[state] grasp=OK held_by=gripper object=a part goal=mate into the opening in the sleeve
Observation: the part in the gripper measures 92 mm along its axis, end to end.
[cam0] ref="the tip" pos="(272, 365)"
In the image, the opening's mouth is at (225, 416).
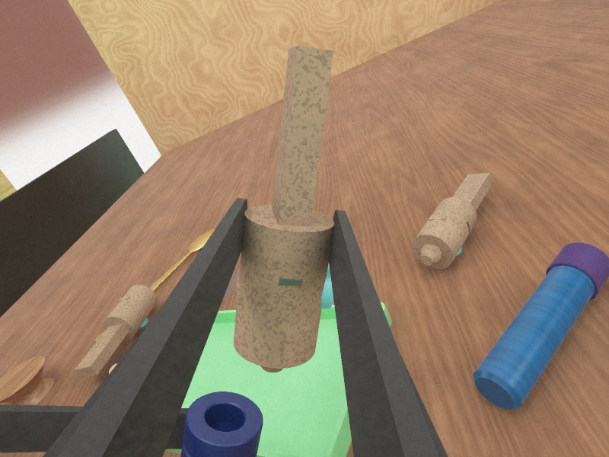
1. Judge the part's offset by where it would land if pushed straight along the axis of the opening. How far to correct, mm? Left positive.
12 mm
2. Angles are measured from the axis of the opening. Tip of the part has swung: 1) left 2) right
2
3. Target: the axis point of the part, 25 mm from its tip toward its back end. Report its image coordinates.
(280, 292)
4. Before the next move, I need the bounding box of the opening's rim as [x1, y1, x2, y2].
[205, 402, 245, 430]
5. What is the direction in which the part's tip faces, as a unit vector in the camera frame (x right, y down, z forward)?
[-0.12, 0.95, 0.30]
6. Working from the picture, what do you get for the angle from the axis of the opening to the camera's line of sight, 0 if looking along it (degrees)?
49
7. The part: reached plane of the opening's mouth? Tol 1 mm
no
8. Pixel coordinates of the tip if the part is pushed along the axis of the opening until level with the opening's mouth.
(261, 422)
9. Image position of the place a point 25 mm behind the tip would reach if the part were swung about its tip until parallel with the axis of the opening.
(286, 293)
